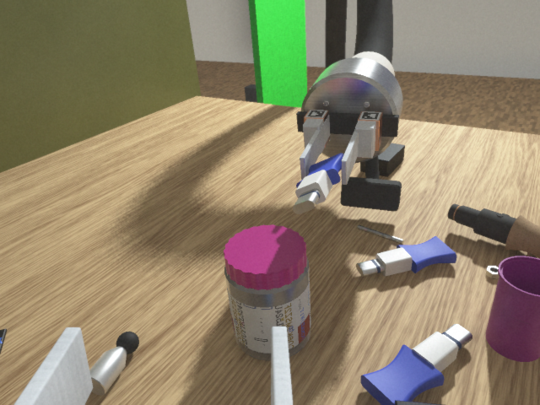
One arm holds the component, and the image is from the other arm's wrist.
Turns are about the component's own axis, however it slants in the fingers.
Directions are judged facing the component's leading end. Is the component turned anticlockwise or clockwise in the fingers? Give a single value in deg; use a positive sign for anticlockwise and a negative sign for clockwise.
26

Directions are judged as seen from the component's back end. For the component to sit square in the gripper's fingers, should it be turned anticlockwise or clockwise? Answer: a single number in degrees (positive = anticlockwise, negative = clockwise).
26

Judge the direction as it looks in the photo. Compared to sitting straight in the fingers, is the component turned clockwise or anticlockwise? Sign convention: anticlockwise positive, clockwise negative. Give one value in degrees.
26
